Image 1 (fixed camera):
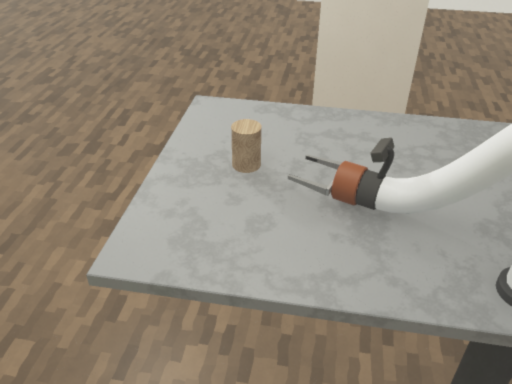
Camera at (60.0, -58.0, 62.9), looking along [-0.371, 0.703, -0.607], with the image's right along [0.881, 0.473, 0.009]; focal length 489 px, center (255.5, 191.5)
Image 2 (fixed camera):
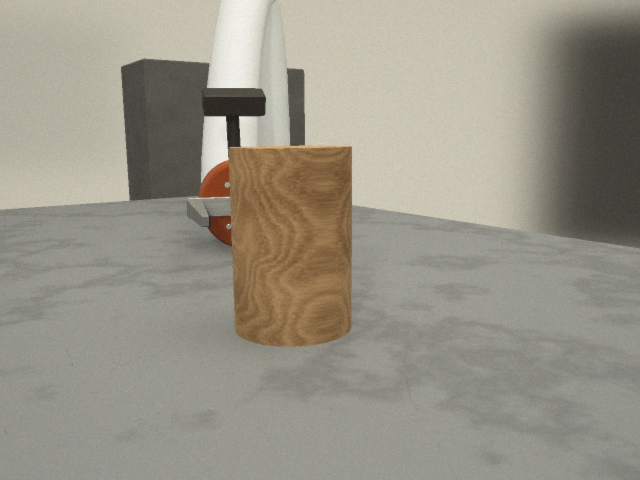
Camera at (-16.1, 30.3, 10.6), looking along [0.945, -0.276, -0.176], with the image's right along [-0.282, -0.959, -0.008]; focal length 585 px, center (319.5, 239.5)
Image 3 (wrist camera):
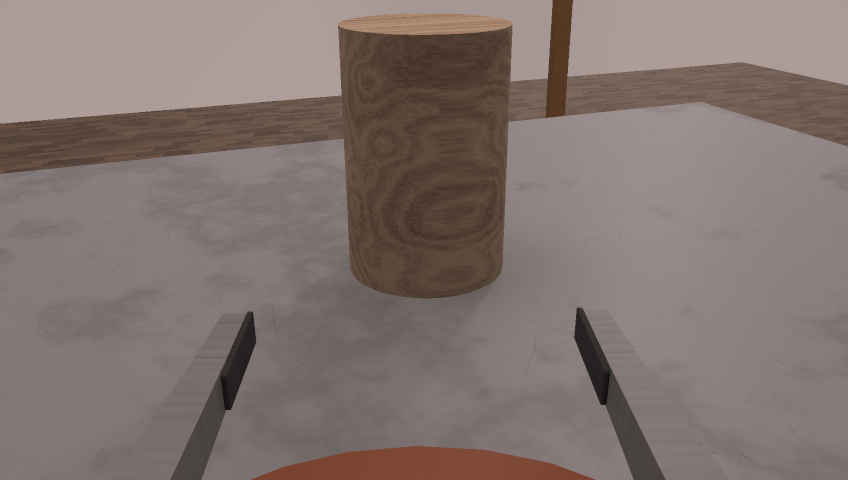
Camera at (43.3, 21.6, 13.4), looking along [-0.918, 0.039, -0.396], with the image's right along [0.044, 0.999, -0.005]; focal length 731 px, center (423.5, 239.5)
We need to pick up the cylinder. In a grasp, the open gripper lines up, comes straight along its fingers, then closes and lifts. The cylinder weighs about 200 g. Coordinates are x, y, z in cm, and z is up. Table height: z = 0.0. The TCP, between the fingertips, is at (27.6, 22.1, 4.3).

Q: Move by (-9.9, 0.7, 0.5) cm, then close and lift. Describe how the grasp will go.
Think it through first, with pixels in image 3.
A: Open fingertips: (316, 178) and (531, 176)
Their height above the table: 4.8 cm
Way in: clear.
The fingers overlap it by 0.3 cm from their tips.
They only catch its edge, so the first finger pushes it aside.
Answer: A finger catches its edge, and pushes it aside.
